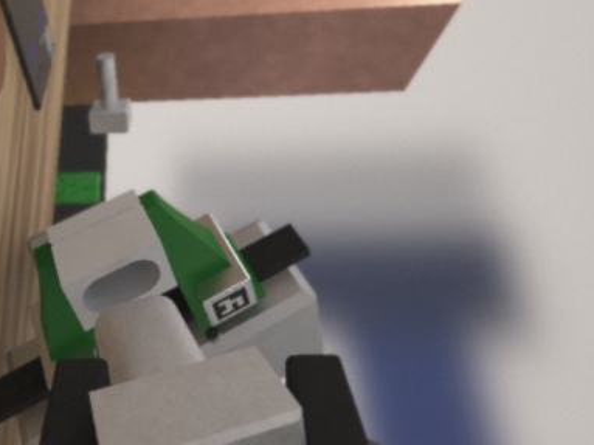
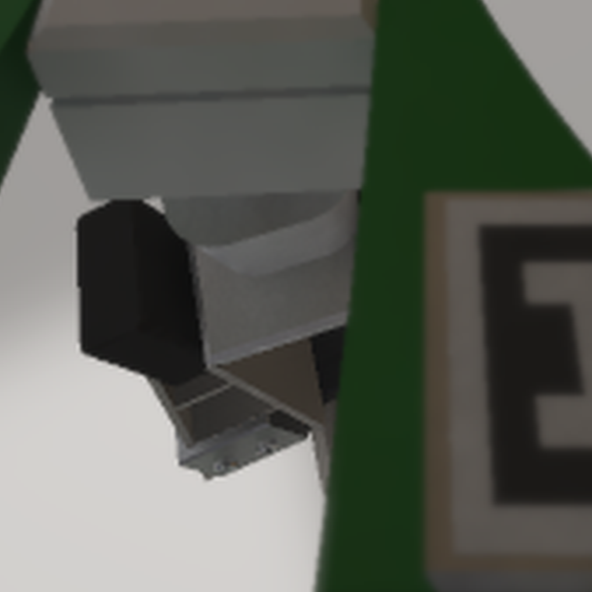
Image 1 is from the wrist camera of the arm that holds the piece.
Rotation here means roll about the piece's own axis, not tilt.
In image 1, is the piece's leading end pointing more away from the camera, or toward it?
away

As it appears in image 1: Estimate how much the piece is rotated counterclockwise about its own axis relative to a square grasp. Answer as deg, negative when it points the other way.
5

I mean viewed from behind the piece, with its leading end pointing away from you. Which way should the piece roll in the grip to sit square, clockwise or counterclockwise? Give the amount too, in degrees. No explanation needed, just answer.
clockwise, 5°
